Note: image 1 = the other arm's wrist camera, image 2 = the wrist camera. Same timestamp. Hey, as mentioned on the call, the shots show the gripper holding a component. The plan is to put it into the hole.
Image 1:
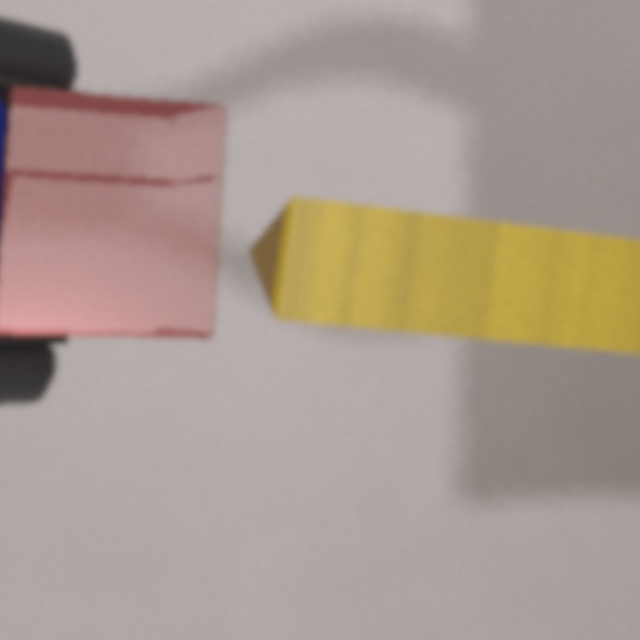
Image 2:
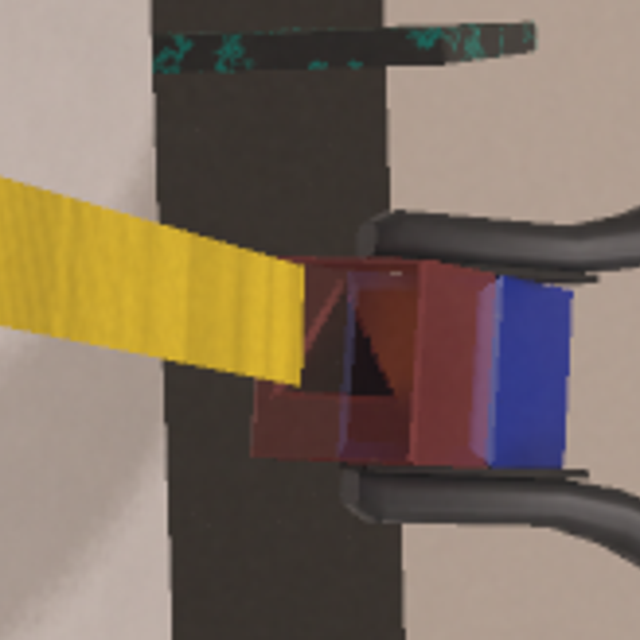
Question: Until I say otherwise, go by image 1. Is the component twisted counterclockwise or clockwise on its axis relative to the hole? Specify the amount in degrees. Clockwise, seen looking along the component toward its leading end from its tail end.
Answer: Clockwise, 25.7°

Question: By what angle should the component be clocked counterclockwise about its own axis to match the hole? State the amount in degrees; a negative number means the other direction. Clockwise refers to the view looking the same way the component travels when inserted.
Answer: 25.7
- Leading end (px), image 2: x=274, y=328
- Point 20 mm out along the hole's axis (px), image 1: x=453, y=237

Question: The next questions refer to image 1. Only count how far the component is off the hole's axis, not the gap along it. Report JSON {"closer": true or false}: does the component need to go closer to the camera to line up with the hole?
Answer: {"closer": true}

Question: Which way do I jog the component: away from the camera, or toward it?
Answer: toward
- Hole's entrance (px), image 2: x=336, y=358
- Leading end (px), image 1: x=268, y=254

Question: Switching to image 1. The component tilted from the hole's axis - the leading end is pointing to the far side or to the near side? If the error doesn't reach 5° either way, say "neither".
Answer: neither
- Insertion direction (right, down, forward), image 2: [0.32, 0.17, 0.93]
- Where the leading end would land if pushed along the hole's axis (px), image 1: x=182, y=250
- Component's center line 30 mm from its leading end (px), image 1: x=622, y=293
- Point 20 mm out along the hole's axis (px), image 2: x=209, y=345
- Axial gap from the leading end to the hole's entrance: 6.3 mm
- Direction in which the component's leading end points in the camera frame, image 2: [0.34, 0.23, 0.91]

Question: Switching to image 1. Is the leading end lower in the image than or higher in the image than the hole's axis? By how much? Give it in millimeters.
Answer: Lower, 2.0 mm

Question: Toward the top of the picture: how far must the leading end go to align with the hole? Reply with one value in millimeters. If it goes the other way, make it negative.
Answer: 2.0
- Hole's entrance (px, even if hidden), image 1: x=192, y=223
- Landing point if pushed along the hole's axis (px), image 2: x=312, y=333
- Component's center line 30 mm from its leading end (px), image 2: x=45, y=273

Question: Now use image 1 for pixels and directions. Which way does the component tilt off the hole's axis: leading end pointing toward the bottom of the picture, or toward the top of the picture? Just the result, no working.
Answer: Up

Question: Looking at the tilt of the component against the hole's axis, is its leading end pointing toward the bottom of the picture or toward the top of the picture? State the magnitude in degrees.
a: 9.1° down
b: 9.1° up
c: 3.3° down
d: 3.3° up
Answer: d

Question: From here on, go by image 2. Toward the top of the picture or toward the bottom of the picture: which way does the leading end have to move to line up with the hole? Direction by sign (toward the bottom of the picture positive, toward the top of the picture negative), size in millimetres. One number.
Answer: 1.7

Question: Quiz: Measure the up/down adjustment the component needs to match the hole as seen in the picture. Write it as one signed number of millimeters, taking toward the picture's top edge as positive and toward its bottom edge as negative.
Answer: -1.7 mm
